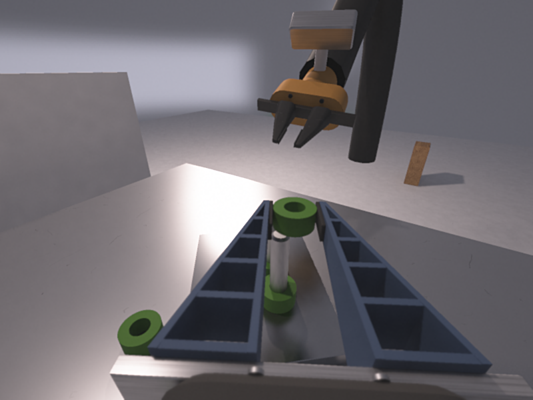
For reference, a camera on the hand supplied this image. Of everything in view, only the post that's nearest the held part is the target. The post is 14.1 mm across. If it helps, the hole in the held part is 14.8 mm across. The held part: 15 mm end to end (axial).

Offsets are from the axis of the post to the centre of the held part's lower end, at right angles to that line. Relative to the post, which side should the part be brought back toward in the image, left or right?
Left

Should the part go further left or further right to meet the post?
left

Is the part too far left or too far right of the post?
right
